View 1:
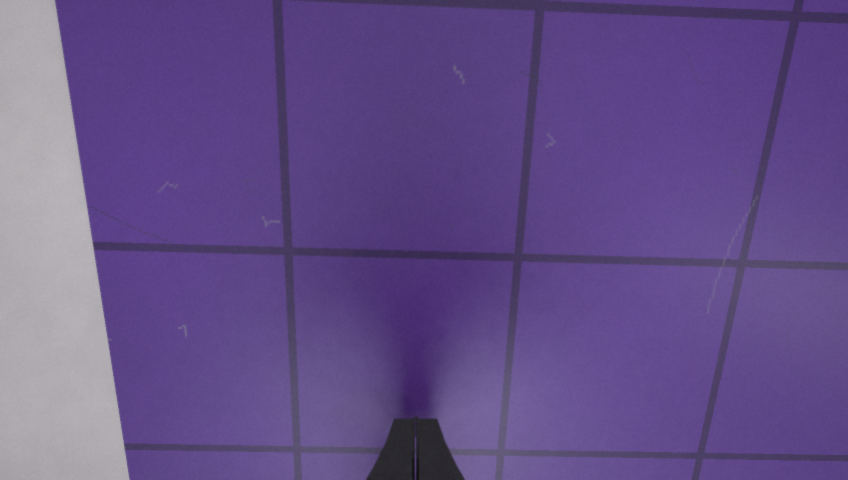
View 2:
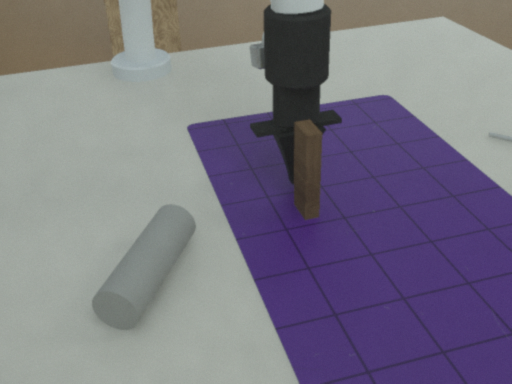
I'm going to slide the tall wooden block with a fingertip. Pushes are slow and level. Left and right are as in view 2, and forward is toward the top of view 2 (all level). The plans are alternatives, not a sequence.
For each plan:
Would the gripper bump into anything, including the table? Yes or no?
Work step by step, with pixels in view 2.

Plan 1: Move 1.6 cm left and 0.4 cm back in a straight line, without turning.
Path of the gripper's tip: (295, 181) to (280, 184)
Height above the table: 0.5 cm to 0.5 cm
Nothing is in the way.
Answer: No

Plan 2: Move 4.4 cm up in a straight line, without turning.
Path of the gripper's tip: (295, 181) to (296, 144)
Height above the table: 0.5 cm to 4.9 cm
Nothing is in the way.
Answer: No

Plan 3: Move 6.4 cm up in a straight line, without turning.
Path of the gripper's tip: (295, 181) to (296, 126)
Height above the table: 0.5 cm to 6.9 cm
Nothing is in the way.
Answer: No
